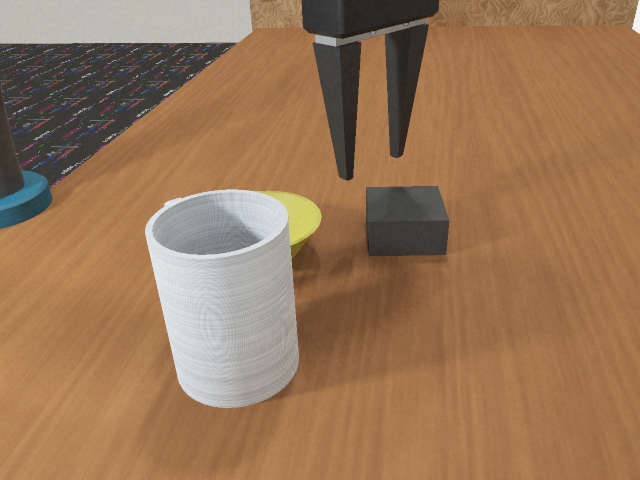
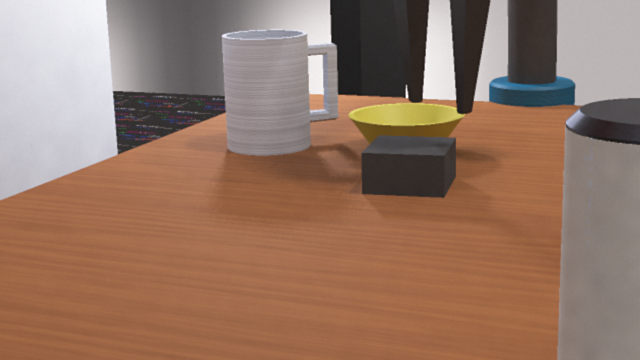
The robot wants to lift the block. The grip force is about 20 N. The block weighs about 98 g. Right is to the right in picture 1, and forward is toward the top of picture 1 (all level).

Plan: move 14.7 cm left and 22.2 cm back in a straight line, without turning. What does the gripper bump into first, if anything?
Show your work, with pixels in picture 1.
Path of the gripper's tip: [372, 167] to [96, 368]
Height above the table: 5.4 cm to 5.4 cm
After 11.2 cm, a finger hits the mug at [241, 190].
Answer: The mug
